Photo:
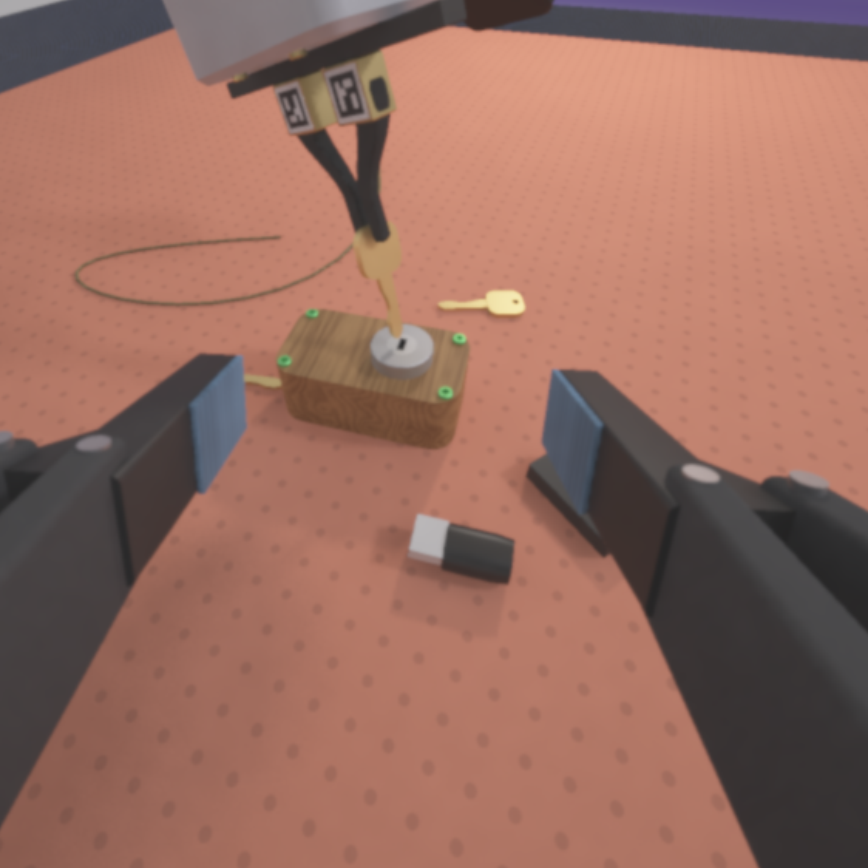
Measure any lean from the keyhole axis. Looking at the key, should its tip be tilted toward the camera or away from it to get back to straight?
away
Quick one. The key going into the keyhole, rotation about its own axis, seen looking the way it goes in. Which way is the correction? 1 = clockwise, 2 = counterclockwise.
2
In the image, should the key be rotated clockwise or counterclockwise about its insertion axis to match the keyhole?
counterclockwise
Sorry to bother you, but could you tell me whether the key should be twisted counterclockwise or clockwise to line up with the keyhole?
Counterclockwise
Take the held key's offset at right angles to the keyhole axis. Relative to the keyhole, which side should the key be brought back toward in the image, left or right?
Right
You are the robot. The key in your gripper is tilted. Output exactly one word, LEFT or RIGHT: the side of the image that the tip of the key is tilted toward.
RIGHT
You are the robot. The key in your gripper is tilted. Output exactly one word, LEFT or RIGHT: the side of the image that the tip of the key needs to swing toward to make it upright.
LEFT
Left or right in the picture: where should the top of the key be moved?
Right
